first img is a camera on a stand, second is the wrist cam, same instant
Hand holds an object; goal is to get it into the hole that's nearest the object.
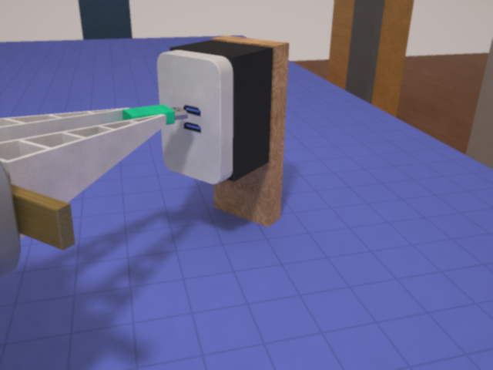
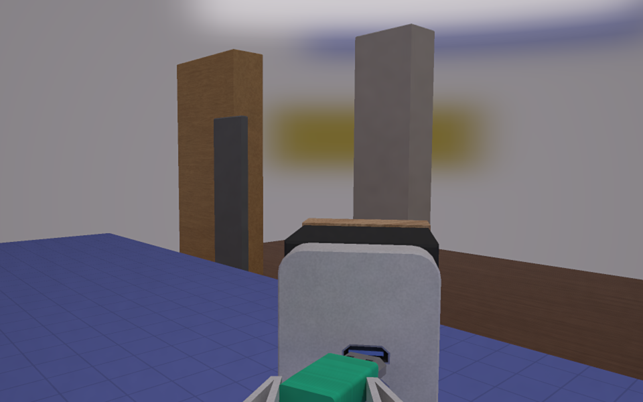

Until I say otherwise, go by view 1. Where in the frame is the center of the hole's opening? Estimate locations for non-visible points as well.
(191, 110)
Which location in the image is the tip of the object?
(182, 112)
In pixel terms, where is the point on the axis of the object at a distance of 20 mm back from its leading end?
(152, 116)
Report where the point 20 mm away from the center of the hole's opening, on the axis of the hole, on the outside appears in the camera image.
(169, 117)
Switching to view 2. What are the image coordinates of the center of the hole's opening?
(365, 353)
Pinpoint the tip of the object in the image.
(365, 361)
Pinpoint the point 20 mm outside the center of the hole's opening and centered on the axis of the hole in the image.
(362, 380)
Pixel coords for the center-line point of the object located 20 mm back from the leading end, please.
(334, 384)
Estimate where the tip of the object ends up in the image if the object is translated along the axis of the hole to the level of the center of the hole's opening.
(366, 351)
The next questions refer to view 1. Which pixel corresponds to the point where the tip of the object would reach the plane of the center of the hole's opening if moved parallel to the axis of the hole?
(191, 109)
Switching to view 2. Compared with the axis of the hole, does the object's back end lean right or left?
left
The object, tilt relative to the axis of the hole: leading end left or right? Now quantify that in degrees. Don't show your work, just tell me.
22° right
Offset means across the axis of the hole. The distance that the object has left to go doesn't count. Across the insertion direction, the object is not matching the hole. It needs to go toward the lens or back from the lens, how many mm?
Back from the lens, 0.8 mm.
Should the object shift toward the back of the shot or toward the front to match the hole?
Toward the back
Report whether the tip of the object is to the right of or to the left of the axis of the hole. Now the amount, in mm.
0.1 mm right
